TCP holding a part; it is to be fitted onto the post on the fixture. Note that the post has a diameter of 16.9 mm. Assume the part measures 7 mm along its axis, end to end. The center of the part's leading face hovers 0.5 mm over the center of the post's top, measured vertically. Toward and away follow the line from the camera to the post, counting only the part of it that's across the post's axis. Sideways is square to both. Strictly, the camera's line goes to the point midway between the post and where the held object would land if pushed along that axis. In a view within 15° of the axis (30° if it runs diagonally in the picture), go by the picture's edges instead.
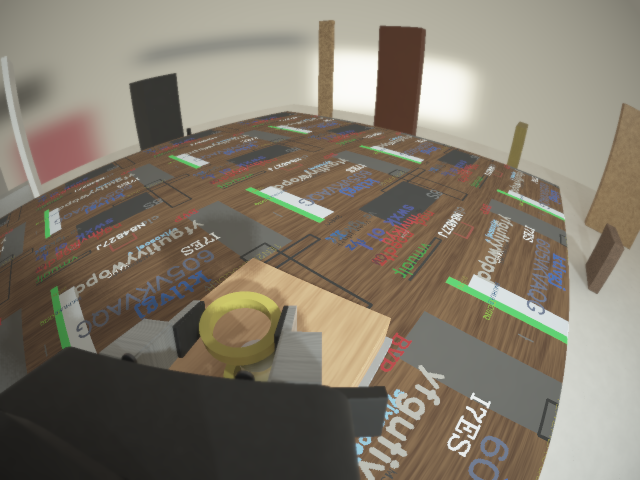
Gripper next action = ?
Move the part 15 mm toward the camera. Then slide it straight on.

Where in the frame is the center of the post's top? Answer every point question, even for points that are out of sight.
(256, 355)

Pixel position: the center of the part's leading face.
(242, 330)

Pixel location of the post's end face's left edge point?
(237, 360)

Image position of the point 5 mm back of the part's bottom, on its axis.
(240, 323)

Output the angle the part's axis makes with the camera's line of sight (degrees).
39

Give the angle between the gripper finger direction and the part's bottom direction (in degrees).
63

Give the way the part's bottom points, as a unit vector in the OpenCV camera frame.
[-0.03, 0.80, 0.59]

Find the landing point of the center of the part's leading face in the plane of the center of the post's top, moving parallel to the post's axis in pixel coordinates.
(242, 331)

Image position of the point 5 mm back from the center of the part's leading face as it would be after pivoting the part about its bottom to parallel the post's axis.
(240, 323)
